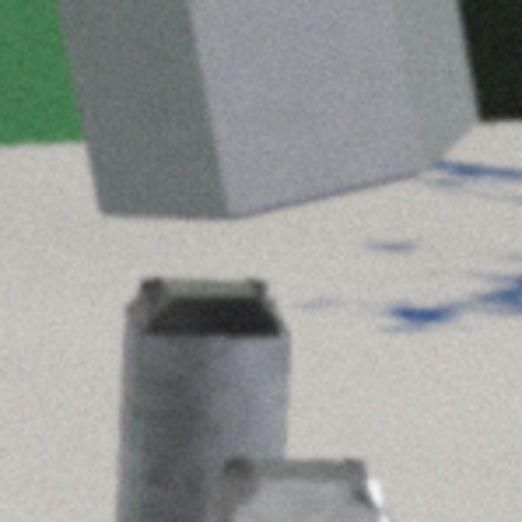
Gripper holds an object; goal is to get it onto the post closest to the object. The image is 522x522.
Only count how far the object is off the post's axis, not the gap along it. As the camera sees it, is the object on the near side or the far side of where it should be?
the near side

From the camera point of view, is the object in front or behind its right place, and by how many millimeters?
In front, 6 mm

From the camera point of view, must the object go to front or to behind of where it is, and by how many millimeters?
To behind, 6 mm

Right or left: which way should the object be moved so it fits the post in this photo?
left

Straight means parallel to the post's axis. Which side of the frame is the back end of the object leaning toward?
Left
